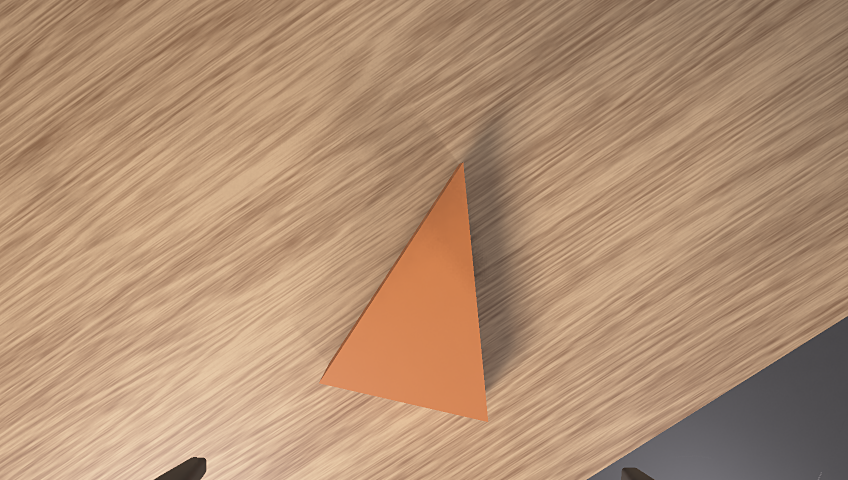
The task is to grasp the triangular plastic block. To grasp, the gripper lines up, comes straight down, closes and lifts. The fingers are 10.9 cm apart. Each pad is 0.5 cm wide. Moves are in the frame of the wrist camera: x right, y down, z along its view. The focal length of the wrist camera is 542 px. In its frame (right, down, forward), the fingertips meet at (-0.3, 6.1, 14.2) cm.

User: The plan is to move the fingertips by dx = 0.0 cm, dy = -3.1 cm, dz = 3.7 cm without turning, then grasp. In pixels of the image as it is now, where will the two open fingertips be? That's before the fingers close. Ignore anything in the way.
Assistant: (251, 324) and (581, 332)

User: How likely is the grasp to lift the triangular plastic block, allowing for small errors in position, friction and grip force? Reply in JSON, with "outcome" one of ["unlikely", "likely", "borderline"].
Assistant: {"outcome": "likely"}

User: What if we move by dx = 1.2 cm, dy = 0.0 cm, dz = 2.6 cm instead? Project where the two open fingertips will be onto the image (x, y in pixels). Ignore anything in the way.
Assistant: (280, 430) and (630, 438)

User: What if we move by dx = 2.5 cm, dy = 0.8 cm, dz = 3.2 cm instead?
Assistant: (322, 449) and (662, 457)

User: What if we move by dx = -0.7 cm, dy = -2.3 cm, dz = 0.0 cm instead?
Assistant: (180, 379) and (595, 389)

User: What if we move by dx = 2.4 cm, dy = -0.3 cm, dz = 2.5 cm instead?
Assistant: (316, 422) and (667, 431)
